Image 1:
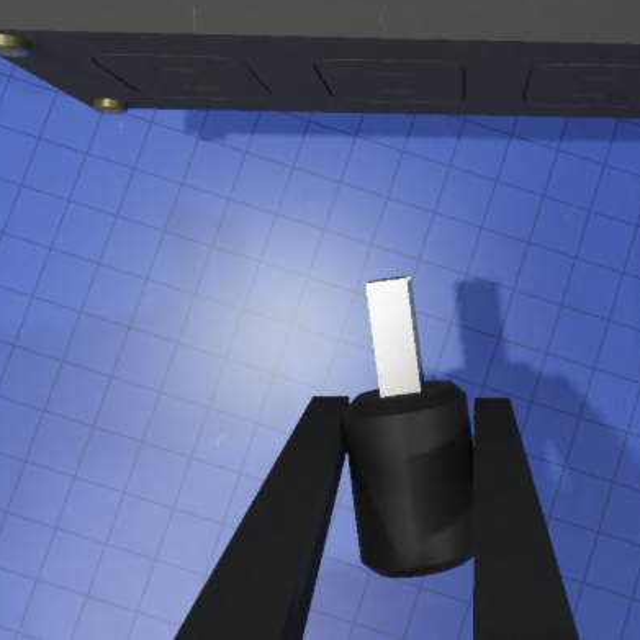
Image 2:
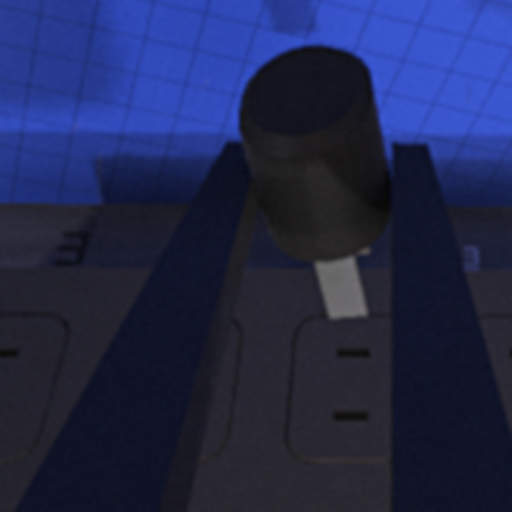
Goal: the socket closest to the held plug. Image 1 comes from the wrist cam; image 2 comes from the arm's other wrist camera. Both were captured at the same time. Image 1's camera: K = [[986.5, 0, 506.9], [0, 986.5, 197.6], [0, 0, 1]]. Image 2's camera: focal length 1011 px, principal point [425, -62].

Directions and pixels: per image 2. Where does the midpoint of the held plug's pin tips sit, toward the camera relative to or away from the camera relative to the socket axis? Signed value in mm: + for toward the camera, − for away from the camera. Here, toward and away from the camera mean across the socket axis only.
0
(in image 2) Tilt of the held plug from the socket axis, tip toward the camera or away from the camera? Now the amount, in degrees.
Toward, 3.7 degrees
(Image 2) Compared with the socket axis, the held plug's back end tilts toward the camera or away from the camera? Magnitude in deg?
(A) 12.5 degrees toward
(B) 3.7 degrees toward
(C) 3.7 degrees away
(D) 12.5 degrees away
C
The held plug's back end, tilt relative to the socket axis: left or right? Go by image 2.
Left
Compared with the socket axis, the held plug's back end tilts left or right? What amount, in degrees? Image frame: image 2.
Left, 8.4 degrees
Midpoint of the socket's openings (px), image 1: [394, 83]
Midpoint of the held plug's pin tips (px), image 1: [389, 278]
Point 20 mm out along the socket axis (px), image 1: [391, 200]
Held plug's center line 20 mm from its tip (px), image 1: [404, 399]
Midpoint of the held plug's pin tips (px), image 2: [350, 282]
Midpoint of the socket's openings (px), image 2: [352, 383]
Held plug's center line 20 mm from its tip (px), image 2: [331, 204]
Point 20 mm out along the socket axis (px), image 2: [351, 324]
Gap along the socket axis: 33 mm
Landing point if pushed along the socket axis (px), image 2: [352, 383]
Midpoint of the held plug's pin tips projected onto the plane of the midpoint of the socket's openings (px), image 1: [394, 83]
